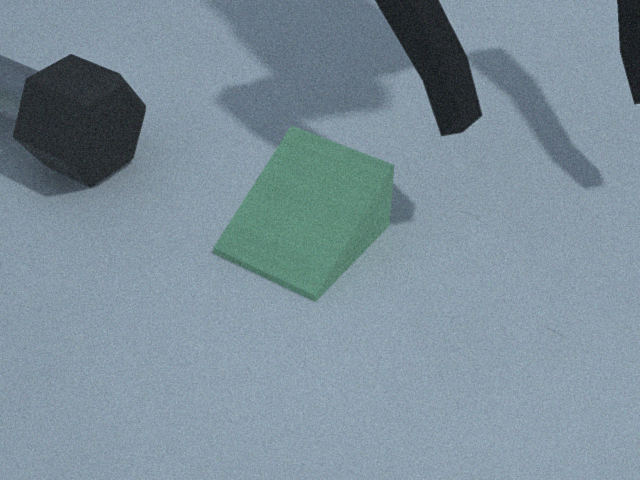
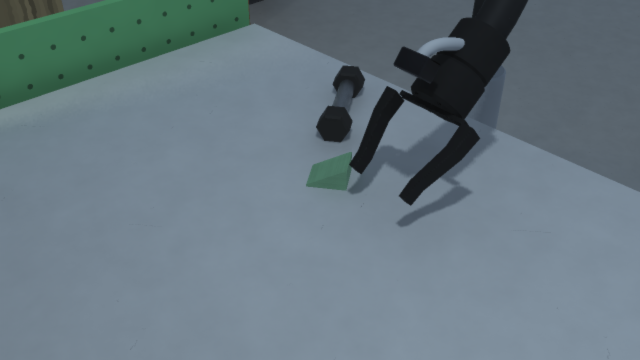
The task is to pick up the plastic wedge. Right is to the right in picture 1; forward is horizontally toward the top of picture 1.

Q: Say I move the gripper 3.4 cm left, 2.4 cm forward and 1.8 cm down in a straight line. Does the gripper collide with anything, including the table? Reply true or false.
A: false
